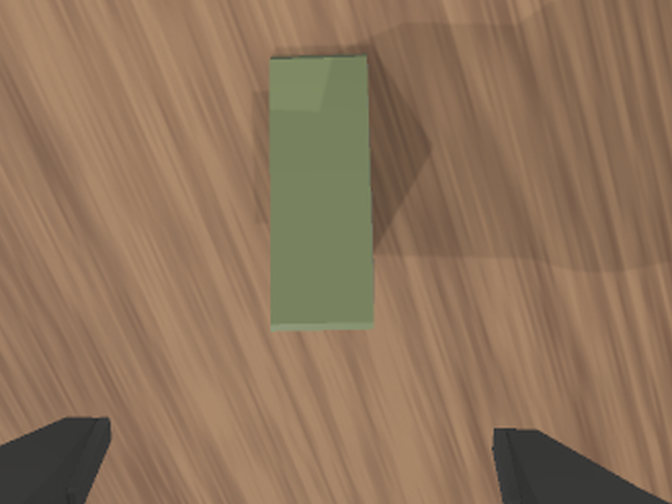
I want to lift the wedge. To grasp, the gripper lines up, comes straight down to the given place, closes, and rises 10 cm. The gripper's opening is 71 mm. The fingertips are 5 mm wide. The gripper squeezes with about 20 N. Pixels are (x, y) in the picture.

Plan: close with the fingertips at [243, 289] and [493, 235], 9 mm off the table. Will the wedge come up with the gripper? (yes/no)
yes
